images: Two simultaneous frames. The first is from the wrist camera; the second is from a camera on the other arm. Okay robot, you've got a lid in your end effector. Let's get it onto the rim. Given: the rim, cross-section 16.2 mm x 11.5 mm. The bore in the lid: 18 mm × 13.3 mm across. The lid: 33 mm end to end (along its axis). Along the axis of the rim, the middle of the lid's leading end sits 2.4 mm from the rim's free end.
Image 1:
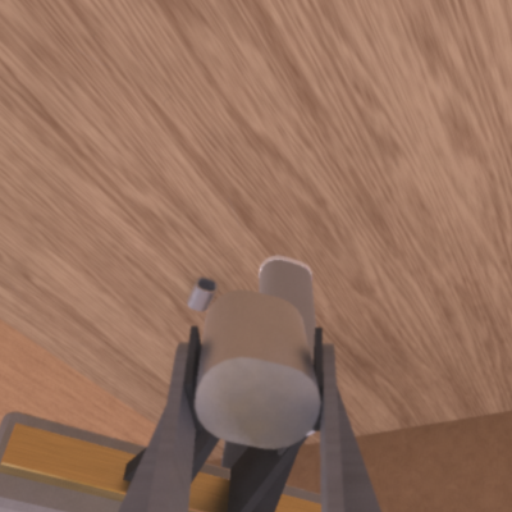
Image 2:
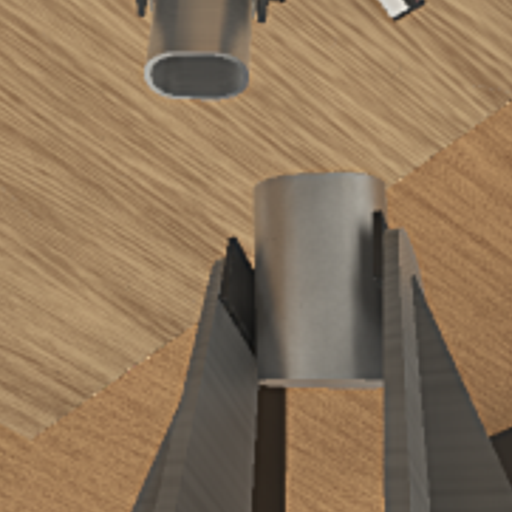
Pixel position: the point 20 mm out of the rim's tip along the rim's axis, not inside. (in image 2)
(186, 185)
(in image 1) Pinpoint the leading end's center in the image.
(254, 329)
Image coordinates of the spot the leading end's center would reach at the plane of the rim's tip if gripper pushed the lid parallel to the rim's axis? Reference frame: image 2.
(317, 176)
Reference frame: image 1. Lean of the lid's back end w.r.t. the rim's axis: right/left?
right
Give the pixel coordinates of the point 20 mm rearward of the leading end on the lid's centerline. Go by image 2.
(323, 301)
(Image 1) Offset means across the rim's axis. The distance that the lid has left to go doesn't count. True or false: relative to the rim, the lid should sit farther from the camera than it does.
True
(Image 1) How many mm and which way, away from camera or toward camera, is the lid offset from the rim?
32.8 mm toward the camera.
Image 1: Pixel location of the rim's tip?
(291, 419)
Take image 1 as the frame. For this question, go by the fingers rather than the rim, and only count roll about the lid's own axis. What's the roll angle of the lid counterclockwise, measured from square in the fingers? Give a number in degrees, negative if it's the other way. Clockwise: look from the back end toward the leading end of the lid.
-16
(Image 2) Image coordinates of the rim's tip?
(196, 76)
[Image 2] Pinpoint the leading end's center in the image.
(317, 188)
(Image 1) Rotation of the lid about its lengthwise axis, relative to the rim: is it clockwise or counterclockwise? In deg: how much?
5 degrees counterclockwise
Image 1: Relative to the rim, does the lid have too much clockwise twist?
No.
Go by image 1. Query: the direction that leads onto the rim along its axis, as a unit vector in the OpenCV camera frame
[-0.04, -0.66, 0.75]
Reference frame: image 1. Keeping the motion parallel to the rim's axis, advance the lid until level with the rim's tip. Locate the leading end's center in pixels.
(254, 322)
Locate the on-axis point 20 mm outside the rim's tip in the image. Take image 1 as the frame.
(294, 480)
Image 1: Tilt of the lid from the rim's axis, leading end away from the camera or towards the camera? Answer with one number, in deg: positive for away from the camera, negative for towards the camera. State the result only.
15
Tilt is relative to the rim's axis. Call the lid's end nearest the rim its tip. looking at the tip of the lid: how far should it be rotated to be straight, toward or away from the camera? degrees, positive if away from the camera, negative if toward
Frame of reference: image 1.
-15°
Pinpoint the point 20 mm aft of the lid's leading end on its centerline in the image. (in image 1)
(256, 370)
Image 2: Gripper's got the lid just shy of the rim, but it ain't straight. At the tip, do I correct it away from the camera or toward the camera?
Away
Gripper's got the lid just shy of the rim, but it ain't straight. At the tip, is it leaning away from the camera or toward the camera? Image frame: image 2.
Toward
